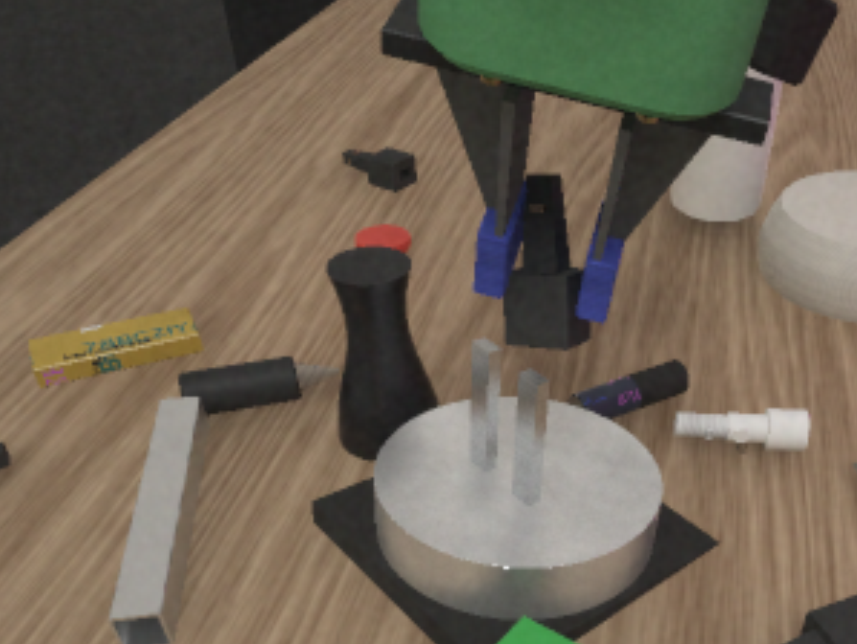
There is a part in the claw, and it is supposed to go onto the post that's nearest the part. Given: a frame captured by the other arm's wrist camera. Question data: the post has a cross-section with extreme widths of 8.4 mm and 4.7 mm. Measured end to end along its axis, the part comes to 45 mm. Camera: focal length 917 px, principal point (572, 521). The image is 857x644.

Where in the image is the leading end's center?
(548, 342)
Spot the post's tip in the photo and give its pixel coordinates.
(534, 376)
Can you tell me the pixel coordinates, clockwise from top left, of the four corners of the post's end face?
(518, 372), (531, 368), (550, 380), (537, 385)
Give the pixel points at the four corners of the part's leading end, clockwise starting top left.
(503, 345), (530, 334), (591, 339), (568, 350)
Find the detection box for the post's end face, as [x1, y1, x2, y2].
[518, 368, 550, 385]
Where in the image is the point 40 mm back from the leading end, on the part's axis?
(544, 192)
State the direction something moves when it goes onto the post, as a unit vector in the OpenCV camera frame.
[-0.09, 0.78, 0.63]
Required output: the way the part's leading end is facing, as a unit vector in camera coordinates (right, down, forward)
[0.01, 0.92, 0.39]
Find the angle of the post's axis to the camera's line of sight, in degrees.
60.0°
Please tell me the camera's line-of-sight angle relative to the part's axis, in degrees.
78.2°
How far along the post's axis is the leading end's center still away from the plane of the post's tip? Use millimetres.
10.0 mm
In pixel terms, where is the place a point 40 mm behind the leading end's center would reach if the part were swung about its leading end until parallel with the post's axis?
(559, 202)
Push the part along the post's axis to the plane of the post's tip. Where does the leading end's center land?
(545, 373)
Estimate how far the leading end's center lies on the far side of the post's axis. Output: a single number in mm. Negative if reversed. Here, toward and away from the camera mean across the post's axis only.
2.6
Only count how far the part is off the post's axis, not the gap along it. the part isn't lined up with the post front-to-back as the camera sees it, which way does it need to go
forward, toward the camera
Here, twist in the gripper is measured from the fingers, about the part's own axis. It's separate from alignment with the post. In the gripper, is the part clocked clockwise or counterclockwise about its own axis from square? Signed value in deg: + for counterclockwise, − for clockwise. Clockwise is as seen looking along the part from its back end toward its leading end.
-20.3
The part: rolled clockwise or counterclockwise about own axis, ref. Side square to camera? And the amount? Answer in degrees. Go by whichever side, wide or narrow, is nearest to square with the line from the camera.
Clockwise, 26.6°
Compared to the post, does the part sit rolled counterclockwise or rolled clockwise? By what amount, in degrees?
Counterclockwise, 22.7°
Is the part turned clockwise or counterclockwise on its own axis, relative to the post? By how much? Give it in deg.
Counterclockwise, 22.7°
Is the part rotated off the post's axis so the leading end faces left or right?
Right
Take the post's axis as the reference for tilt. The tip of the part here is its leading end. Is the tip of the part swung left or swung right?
It's swung right.
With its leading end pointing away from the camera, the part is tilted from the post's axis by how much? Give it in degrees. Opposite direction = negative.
-16.0
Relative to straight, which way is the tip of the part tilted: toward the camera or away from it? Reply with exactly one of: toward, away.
toward
